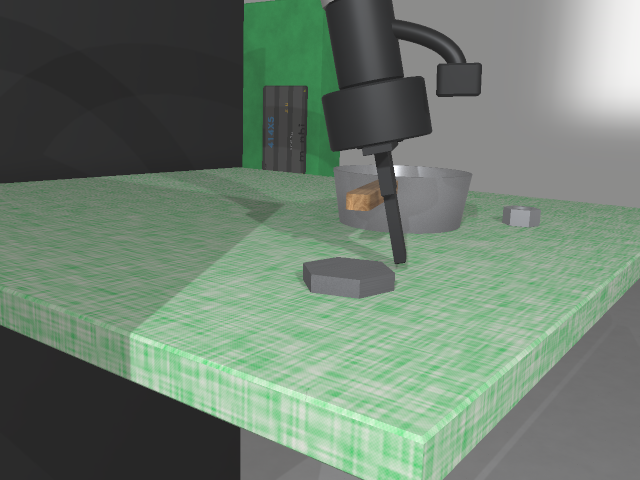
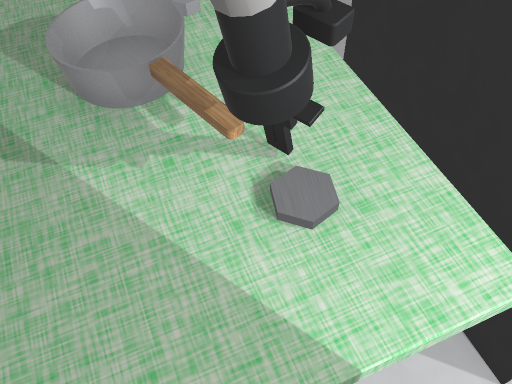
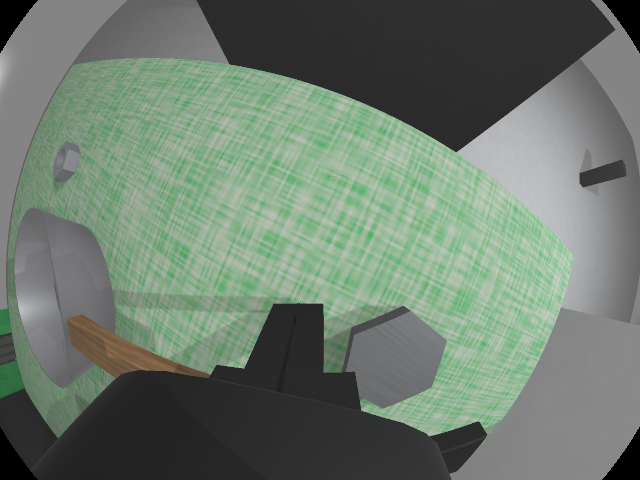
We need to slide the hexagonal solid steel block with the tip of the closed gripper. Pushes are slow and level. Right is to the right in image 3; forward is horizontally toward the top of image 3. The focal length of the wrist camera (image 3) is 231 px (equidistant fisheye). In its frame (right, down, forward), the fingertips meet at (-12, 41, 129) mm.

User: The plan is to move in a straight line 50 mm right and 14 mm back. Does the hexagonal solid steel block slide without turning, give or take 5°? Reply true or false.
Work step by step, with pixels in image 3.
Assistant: The push goes from (298, 310) to (382, 330).
In image 3, it goes mostly right.
The center of mass is at (394, 360).
The push's line passes above the center of mass.
Pushing right, above the center of mass, turns it clockwise.
Answer: false

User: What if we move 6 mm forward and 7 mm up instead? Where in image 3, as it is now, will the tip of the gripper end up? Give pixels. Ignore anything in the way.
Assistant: (297, 302)

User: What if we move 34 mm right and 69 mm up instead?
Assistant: (389, 366)

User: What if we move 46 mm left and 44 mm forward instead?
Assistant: (223, 234)

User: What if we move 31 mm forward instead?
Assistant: (298, 256)
